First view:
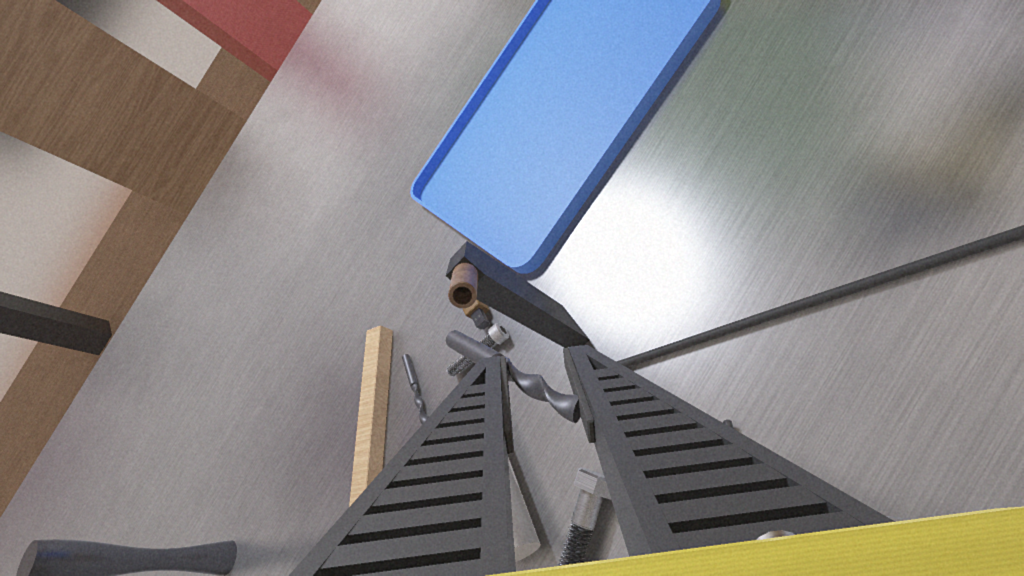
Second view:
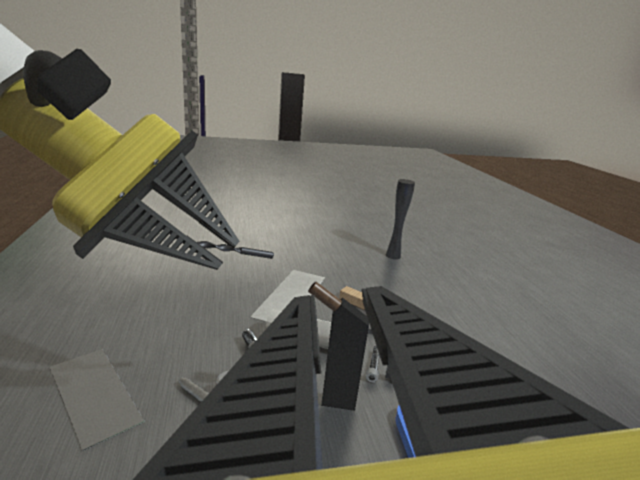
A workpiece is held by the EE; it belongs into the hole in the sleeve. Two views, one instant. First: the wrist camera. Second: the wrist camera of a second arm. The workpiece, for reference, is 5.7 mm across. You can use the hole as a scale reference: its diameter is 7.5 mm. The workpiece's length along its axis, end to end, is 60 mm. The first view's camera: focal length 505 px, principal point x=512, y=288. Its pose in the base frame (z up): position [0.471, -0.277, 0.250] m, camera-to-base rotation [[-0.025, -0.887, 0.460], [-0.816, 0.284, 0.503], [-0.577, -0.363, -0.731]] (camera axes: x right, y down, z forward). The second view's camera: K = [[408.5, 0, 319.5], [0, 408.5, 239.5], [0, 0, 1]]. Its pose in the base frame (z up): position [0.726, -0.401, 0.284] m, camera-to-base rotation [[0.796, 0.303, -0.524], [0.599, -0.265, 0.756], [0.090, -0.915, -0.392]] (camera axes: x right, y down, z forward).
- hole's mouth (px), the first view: x=462, y=295
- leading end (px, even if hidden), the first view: x=453, y=338
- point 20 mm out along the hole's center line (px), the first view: x=459, y=314
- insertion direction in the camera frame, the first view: [-0.05, -0.31, 0.95]
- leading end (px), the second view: x=272, y=255
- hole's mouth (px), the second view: x=311, y=286
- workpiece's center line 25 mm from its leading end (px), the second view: x=242, y=250
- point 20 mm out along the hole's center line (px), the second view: x=292, y=271
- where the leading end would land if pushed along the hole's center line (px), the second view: x=312, y=285
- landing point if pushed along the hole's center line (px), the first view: x=460, y=295
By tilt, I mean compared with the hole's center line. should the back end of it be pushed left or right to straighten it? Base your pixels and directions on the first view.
left
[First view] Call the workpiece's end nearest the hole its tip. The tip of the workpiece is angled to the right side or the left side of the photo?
It is angled to the left side.
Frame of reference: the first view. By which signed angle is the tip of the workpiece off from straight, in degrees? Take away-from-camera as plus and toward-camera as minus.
+12°
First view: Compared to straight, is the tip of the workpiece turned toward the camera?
No
